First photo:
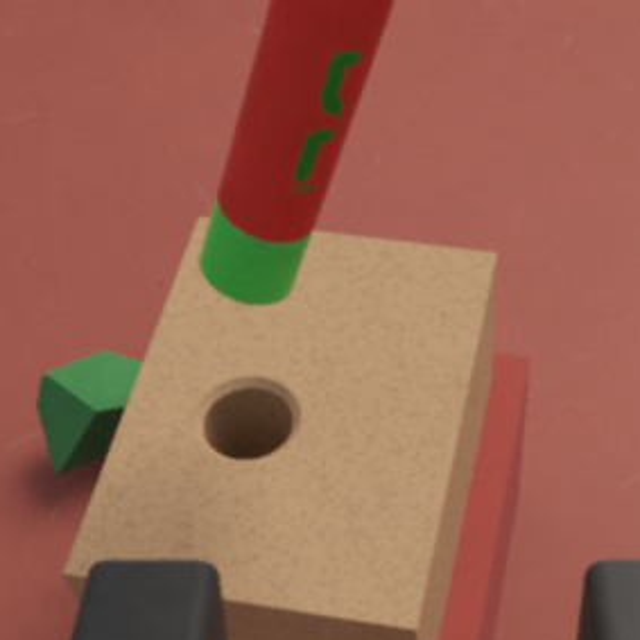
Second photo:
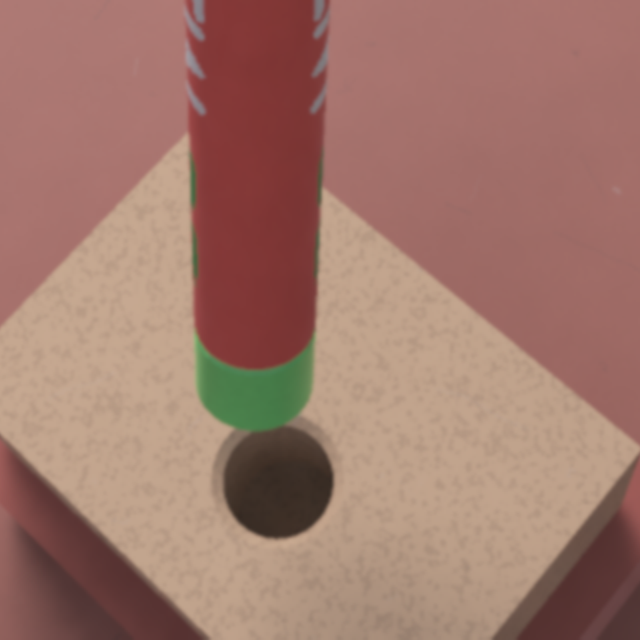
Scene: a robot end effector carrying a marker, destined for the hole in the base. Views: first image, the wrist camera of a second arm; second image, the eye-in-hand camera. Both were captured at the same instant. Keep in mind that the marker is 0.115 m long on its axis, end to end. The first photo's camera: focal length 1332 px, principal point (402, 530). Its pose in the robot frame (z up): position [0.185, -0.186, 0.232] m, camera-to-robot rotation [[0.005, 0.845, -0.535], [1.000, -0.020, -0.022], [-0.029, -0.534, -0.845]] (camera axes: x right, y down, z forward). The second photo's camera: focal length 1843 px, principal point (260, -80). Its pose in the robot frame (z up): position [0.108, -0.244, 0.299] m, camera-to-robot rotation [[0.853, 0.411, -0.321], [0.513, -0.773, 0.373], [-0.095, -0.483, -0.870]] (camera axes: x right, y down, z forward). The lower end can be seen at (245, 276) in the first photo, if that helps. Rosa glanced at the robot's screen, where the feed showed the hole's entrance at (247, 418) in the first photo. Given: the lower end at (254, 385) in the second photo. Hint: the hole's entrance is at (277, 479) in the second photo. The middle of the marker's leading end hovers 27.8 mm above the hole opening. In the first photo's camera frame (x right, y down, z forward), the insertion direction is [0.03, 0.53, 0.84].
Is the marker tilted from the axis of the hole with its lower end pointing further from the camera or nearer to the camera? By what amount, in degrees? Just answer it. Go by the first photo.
1 deg nearer

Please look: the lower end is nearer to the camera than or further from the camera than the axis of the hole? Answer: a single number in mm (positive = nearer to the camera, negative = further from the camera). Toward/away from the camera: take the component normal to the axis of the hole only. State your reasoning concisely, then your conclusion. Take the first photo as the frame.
The first photo: lower end at (245, 276), hole at (247, 418)
The second photo: lower end at (254, 385), hole at (277, 479)
Let g be the gap along the axis, d the offset away from the first photo's camera, and s the offset to the right in the first photo
s ≈ 3.6 mm
In the first photo it looks 18.0 mm out along the axis: 0.62 g + 0.79 d - 0.01 s = 18.0
In the second photo it looks 1.4 mm across the axis (right is positive): -0.76 d + 0.65 s = 1.4
Solving: g = 27.5 mm, d = 1.2 mm
=> -1.2
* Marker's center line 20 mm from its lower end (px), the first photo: (284, 152)
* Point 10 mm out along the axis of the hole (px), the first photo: (238, 375)
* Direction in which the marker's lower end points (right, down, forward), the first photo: [-0.32, 0.59, 0.75]
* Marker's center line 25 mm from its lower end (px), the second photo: (255, 233)
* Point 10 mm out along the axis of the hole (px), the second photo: (269, 459)
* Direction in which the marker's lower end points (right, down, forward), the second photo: [-0.01, 0.76, 0.65]
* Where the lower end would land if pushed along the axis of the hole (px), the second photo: (277, 446)
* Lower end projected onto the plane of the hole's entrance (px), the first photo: (269, 407)
